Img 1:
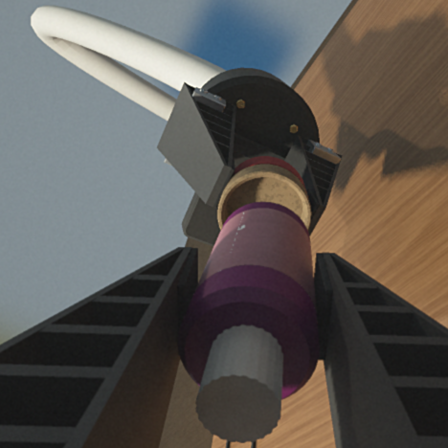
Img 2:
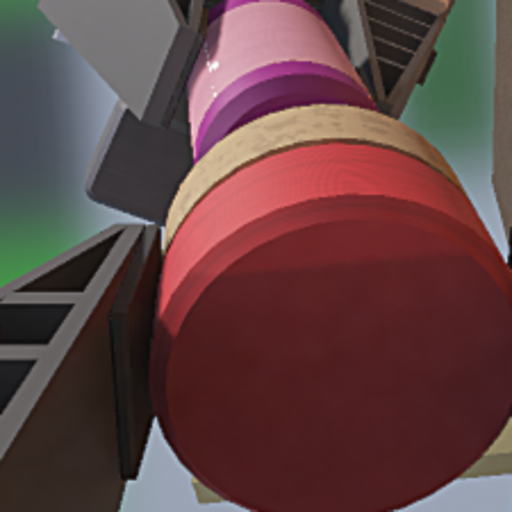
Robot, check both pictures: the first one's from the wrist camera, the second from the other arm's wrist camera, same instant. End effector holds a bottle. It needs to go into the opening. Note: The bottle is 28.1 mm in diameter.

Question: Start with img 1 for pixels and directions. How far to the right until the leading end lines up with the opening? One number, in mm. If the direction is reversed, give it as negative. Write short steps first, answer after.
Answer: Leading end at (265, 241), opening at (264, 216)
Gap along the axis ≈ 24.2 mm
Pushed straight in, it lands at (265, 212)
Its miss has a component of 0.8 px to the right
Scale that way ≈ 2.68 px/mm
Offset = 0.8 / 2.68 = 0.3 mm
=> -0.3
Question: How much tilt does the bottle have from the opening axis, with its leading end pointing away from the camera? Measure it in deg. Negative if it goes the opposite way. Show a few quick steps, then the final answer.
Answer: Leading end at (265, 241)
50 mm back along its center line: (246, 359)
If it were straight, that would be at (264, 361)
The difference has a component of 1.4 px nearer to the camera
At about 4.32 px/mm, that's 1.4 / 4.32 = 0.3 mm
Its back end leans asin(0.3 / 50) = 0° that way
=> 0
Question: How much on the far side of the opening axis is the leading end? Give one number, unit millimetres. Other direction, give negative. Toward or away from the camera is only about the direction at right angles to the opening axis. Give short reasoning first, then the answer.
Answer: Leading end at (265, 241), opening at (264, 216)
Gap along the axis ≈ 24.2 mm
Pushed straight in, it lands at (265, 212)
Its miss has a component of 4.4 px nearer to the camera
Scale that way ≈ 2.49 px/mm
Offset = 4.4 / 2.49 = 1.8 mm
=> -1.8
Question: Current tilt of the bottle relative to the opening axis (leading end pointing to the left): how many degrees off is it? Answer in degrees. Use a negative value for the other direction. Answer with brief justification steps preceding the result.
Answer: Leading end at (265, 241)
50 mm back along its center line: (246, 359)
If it were straight, that would be at (264, 361)
The difference has a component of 18.4 px to the left
At about 5.27 px/mm, that's 18.4 / 5.27 = 3.5 mm
Its back end leans asin(3.5 / 50) = 4° that way, so its leading end points to the right
=> -4
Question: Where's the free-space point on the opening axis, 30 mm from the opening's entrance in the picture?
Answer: (264, 255)
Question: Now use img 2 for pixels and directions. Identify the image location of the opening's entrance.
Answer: (320, 247)
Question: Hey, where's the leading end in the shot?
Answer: (299, 172)
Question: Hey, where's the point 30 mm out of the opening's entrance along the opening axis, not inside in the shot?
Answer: (299, 145)
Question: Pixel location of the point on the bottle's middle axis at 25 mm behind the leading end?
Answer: (276, 106)
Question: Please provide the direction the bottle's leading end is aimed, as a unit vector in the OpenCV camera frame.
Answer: [0.21, 0.31, -0.93]
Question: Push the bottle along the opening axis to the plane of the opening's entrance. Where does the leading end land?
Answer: (316, 260)
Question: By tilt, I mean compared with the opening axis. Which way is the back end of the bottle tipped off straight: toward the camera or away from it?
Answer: The back end is tipped toward the camera.
